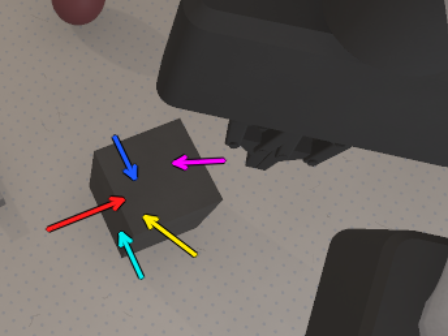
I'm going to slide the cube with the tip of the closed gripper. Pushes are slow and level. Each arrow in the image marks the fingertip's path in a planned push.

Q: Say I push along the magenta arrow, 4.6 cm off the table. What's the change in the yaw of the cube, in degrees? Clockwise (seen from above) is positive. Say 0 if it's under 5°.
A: -28
